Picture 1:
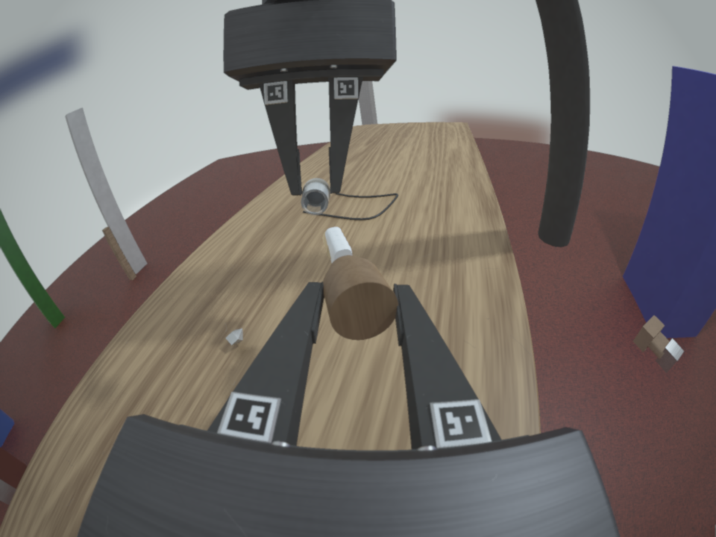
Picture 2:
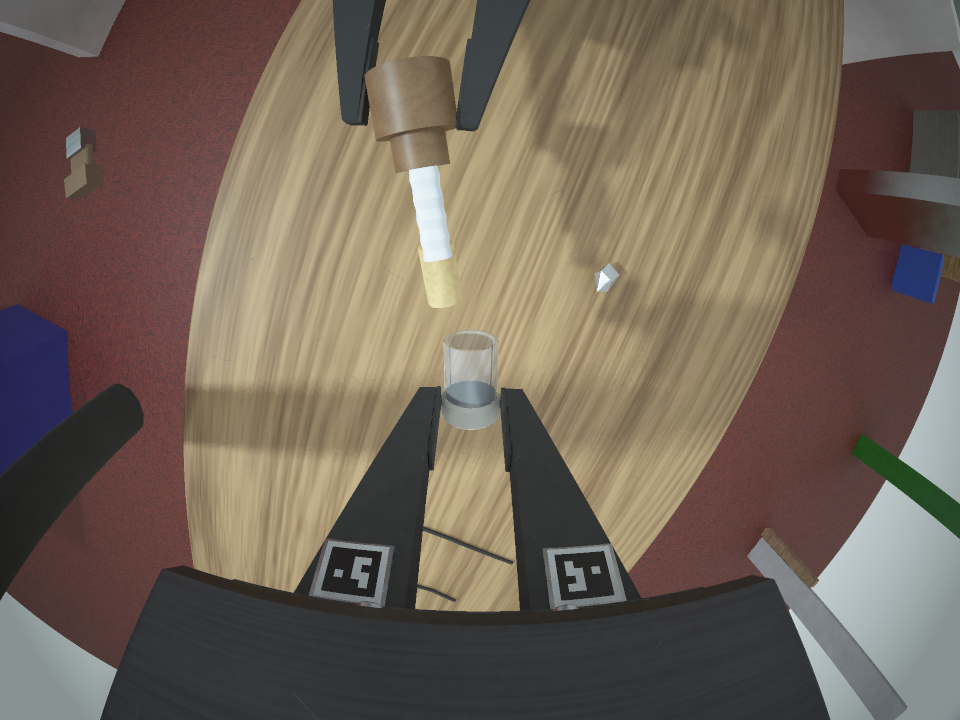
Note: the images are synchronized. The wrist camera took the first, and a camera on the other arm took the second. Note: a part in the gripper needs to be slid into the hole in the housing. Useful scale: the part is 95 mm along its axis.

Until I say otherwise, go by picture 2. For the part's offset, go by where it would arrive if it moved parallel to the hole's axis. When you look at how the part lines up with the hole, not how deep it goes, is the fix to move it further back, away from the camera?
No

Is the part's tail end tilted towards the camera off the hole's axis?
yes

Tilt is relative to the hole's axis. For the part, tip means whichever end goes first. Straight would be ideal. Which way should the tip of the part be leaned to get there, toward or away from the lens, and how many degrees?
Toward the lens, 2°

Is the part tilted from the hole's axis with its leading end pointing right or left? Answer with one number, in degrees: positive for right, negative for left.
9

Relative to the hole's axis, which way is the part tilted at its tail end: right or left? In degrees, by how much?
9° left

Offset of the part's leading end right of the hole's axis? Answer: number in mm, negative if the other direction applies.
-9.8

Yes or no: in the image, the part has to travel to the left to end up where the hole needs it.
No
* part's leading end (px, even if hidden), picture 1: (331, 237)
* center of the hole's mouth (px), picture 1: (314, 202)
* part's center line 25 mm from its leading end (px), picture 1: (337, 250)
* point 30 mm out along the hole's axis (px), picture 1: (312, 216)
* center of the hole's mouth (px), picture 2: (471, 339)
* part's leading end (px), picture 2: (445, 301)
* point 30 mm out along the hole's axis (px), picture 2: (472, 256)
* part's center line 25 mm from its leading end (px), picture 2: (435, 243)
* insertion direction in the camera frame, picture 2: [-0.02, 0.89, 0.45]
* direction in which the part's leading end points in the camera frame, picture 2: [0.13, 0.87, 0.48]
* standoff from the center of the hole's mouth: 5.7 mm
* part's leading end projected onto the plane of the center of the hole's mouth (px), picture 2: (445, 314)
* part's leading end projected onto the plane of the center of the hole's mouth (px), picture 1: (331, 234)

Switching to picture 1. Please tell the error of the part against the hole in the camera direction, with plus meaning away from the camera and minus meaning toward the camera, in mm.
+24.2 mm
